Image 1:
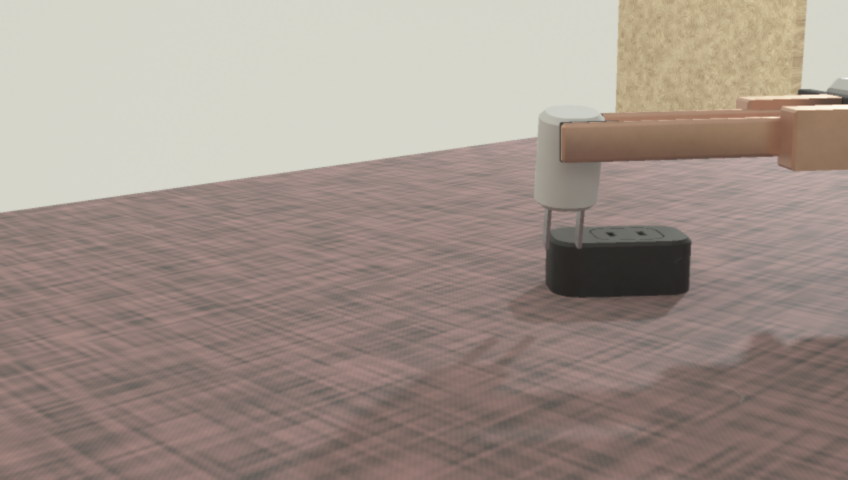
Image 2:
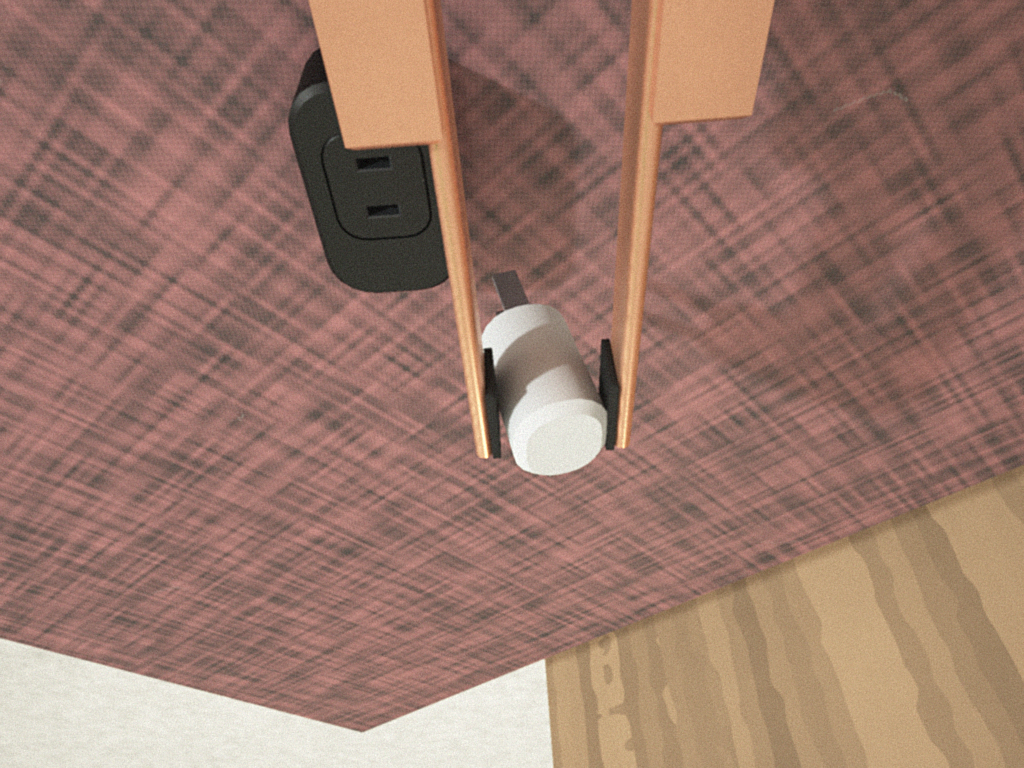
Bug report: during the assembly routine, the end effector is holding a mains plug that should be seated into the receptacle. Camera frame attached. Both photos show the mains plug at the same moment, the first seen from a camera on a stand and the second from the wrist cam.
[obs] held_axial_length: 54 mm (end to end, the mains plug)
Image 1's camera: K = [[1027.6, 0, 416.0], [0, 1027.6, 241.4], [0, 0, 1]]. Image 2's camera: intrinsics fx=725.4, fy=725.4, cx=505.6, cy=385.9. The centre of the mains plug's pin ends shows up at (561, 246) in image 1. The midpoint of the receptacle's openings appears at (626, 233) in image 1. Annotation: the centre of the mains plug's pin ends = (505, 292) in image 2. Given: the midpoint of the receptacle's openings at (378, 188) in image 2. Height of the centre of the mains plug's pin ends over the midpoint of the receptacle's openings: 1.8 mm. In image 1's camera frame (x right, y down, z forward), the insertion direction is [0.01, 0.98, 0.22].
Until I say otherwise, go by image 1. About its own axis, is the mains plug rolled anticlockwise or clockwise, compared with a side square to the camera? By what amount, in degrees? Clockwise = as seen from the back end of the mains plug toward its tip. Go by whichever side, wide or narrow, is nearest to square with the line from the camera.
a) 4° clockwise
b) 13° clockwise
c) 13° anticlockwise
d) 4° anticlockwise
c
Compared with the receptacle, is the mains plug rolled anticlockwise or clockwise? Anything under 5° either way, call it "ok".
ok
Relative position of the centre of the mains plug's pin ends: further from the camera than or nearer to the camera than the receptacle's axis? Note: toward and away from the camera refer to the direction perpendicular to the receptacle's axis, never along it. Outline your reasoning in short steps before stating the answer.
Image 1: tip at (561, 246), receptacle at (626, 233)
Image 2: tip at (505, 292), receptacle at (378, 188)
Let g be the gap along the axis, d the offset away from image 1's camera, and s the offset to the right in image 1
s ≈ -25.6 mm
In image 1 it looks -5.7 mm out along the axis: 0.98 g + 0.21 d + 0.01 s = -5.7
In image 2 it looks 36.5 mm across the axis (right is positive): -1.0 d - 0.07 s = 36.5
Solving: g = 1.9 mm, d = -34.7 mm
Answer: nearer
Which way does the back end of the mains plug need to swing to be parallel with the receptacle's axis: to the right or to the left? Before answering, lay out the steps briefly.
Tip at (561, 246)
50 mm back along its center line: (571, 123)
If it were straight, that would be at (564, 117)
The difference has a component of 7.9 px to the right
At about 2.7 px/mm, that's 7.9 / 2.7 = 2.9 mm
Its back end leans asin(2.9 / 50) = 3° that way, so its tip points to the left
Answer: left
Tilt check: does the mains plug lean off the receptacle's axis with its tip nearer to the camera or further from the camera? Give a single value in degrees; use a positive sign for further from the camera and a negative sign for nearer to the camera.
11
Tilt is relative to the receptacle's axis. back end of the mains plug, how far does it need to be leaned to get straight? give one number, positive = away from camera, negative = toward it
+11°
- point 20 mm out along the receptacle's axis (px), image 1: (628, 186)
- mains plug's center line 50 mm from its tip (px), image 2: (558, 431)
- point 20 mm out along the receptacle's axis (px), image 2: (371, 239)
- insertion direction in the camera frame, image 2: [-0.04, -0.73, 0.68]
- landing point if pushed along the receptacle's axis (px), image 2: (504, 288)
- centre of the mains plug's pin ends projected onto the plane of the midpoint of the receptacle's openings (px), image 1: (561, 250)
